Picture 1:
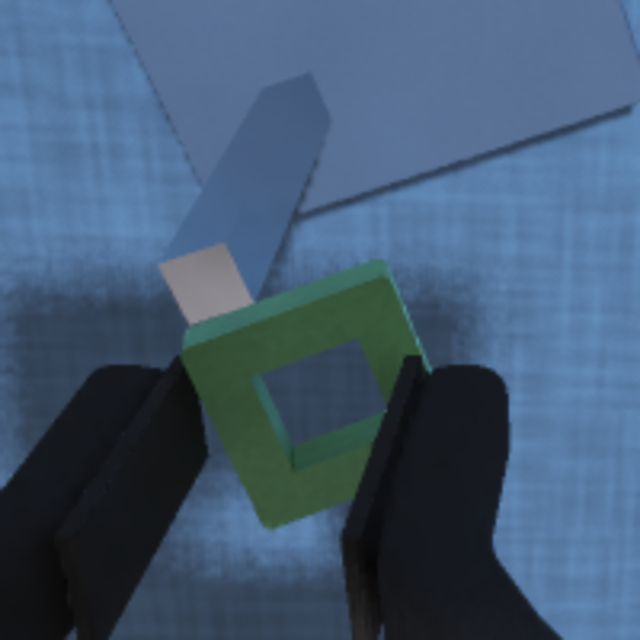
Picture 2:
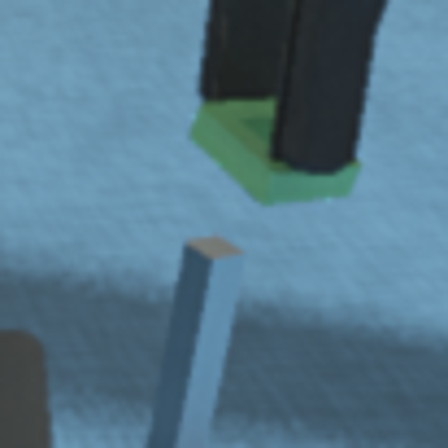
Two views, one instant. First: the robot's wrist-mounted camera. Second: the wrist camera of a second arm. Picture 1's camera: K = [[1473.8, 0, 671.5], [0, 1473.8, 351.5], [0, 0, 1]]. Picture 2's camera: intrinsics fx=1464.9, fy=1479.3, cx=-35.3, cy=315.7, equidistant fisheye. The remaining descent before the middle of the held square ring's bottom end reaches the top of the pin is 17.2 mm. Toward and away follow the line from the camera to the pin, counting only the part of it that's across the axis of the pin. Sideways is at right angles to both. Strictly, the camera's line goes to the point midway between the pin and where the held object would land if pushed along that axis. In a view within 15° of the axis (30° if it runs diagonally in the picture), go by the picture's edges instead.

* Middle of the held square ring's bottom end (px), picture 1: [323, 382]
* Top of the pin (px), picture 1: [206, 284]
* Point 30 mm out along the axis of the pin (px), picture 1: [118, 459]
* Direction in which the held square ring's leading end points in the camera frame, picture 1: [-0.24, -0.35, 0.91]
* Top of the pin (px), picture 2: [215, 247]
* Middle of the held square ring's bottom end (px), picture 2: [268, 167]
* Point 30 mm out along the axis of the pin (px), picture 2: [252, 40]
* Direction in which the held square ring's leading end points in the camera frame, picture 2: [-0.23, 0.79, 0.57]
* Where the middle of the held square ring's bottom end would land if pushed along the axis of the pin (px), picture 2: [244, 288]
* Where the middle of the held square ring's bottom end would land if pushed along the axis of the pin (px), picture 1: [349, 291]

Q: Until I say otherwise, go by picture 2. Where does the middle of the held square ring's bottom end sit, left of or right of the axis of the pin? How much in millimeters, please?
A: 5.0 mm right

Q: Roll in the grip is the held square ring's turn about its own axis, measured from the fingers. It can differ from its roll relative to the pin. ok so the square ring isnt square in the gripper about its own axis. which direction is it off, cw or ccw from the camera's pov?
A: ccw

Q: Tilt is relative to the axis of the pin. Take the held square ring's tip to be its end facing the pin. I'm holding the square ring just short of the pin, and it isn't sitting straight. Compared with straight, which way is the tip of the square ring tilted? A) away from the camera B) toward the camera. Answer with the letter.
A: A

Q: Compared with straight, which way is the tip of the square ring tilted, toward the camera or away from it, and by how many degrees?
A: Away from the camera, 6°

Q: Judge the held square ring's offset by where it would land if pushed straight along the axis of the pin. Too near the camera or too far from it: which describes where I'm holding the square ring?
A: Too near the camera.

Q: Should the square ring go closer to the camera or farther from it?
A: Farther

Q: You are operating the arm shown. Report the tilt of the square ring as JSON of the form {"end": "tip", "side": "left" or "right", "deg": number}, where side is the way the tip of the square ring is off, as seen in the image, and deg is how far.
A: {"end": "tip", "side": "left", "deg": 9}

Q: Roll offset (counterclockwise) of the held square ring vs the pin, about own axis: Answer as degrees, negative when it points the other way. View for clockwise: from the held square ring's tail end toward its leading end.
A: -1
